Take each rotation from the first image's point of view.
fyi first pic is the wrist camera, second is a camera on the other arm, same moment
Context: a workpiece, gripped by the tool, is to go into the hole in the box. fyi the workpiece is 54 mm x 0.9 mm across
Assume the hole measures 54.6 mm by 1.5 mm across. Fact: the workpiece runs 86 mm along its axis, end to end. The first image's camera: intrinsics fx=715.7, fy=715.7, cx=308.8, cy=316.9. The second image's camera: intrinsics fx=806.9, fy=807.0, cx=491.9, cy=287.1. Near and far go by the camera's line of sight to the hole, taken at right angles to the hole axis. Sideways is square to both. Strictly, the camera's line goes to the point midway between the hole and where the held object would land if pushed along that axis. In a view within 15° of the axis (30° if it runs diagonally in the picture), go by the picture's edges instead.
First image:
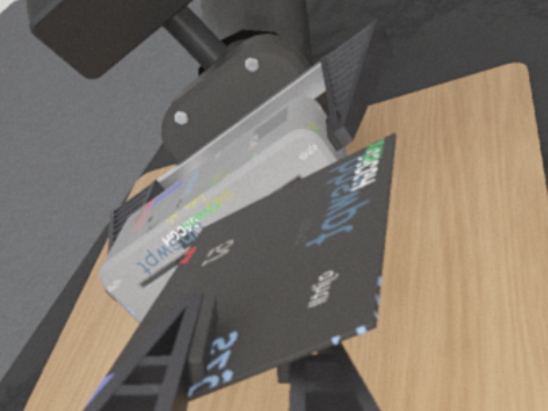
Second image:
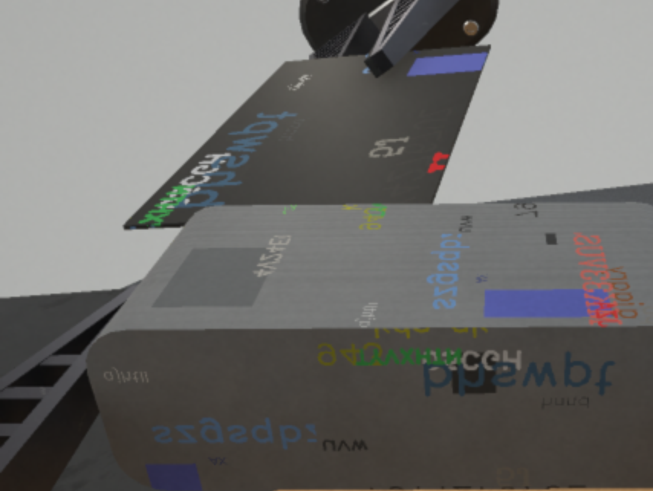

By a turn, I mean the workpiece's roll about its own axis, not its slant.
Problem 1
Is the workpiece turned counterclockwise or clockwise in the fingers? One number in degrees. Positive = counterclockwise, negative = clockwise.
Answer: 28
